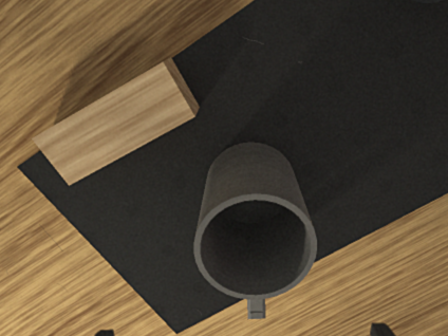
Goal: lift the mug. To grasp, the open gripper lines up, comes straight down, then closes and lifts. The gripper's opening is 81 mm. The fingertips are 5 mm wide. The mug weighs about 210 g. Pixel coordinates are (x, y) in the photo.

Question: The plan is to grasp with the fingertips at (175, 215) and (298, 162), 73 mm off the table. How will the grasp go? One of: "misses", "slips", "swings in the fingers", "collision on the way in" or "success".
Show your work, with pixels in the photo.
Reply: Way in: clear.
The fingers overlap it by 25 mm from their tips.
They meet a corner or a slope.
That's too steep for friction to hold.
Answer: slips
